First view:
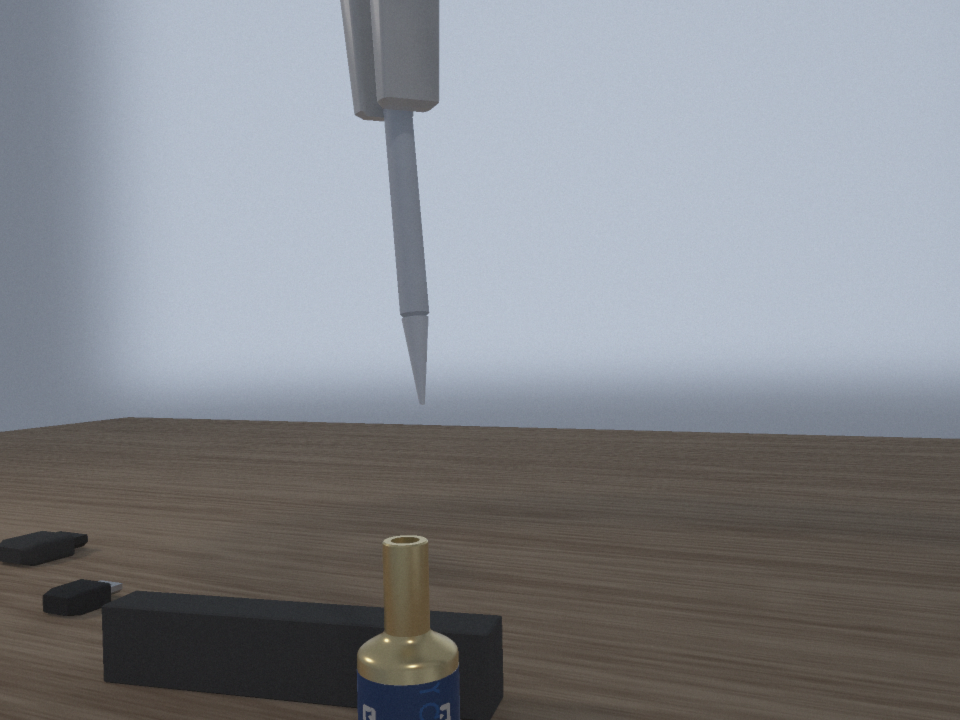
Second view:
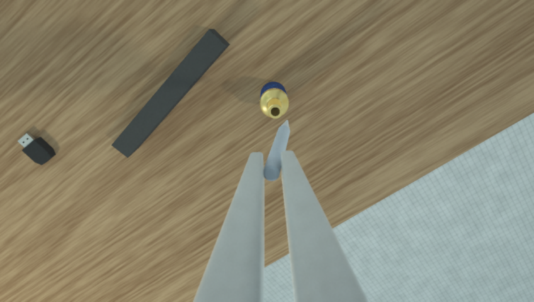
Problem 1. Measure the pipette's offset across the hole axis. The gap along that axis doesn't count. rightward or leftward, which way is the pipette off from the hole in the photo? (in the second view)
rightward
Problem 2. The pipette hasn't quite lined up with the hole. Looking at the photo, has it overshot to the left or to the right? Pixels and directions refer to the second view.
It has overshot to the right.
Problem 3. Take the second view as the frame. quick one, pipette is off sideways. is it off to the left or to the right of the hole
to the right
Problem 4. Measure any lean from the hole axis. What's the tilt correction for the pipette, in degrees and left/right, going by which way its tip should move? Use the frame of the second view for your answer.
8° left
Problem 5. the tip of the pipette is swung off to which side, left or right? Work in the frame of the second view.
right
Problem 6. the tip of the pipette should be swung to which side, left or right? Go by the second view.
left
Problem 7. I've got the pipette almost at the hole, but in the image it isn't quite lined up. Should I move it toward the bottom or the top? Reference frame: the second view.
bottom
